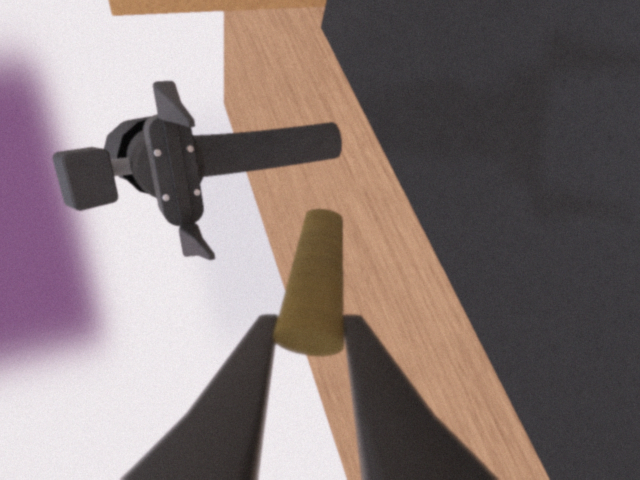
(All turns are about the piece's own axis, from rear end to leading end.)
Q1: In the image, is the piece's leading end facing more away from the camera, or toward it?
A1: Away
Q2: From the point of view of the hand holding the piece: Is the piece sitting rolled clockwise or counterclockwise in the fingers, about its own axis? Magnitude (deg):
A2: Clockwise, 7°
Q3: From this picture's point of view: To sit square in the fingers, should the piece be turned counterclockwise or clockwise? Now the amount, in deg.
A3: Counterclockwise, 7°
